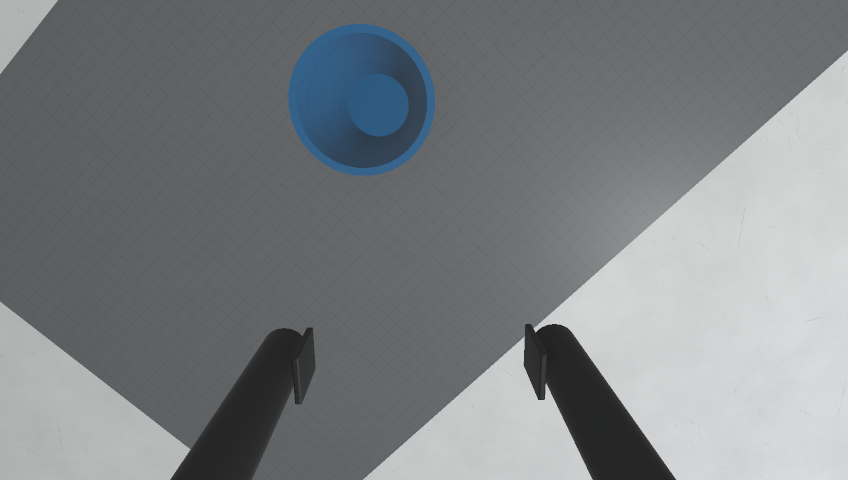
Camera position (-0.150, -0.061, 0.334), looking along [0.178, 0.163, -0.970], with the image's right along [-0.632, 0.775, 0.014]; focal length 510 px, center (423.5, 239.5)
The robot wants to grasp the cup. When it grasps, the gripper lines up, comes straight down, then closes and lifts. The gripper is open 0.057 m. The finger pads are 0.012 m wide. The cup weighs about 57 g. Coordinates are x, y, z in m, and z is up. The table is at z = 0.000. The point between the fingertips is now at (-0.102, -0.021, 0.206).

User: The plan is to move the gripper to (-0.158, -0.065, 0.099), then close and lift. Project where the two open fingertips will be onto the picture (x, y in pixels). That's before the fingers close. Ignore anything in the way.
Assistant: (355, 92) and (484, 91)

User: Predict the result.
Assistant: It's held firmly, and lifts cleanly.

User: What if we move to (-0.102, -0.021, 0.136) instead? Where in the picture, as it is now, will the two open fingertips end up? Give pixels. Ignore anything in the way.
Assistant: (348, 270) and (488, 268)

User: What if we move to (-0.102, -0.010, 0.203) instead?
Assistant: (348, 365) and (550, 361)
